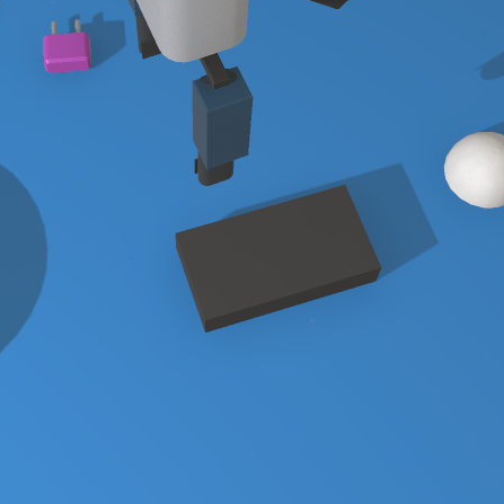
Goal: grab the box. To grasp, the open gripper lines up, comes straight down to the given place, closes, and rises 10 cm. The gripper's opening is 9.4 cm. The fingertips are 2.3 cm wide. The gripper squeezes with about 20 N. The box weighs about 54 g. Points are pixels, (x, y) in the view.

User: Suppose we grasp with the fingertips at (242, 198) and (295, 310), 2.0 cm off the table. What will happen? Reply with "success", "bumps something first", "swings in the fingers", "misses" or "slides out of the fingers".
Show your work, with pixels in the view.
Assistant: Way in: clear.
The fingers overlap it by 0.4 cm from their tips.
Width at the pads: 7.0 cm
Once gripped, the pads press on it head-on.
Weight: about 54 g
Center of mass: (276, 257), 0.6 cm horizontally from the middle of where it's gripped
The pads can hold that.
Answer: success
